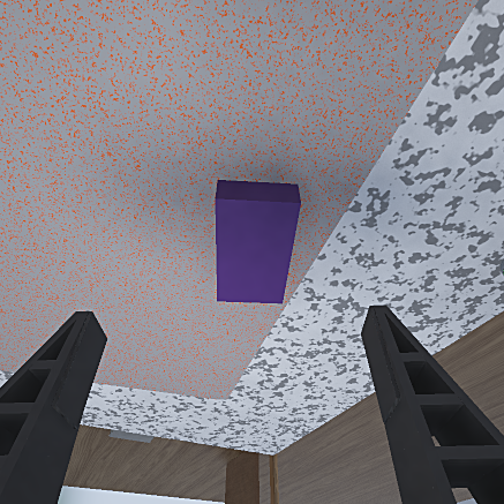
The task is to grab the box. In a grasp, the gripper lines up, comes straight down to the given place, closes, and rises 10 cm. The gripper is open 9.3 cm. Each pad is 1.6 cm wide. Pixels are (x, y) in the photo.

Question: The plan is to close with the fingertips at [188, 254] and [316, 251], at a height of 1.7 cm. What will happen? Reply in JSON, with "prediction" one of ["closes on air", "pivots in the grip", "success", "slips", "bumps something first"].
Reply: {"prediction": "success"}
